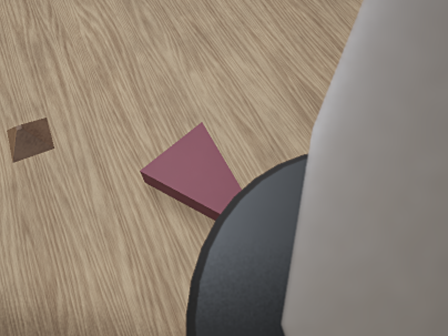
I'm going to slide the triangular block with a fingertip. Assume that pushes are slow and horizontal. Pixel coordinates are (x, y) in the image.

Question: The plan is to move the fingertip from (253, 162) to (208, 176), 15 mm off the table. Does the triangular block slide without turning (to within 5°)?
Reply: Yes
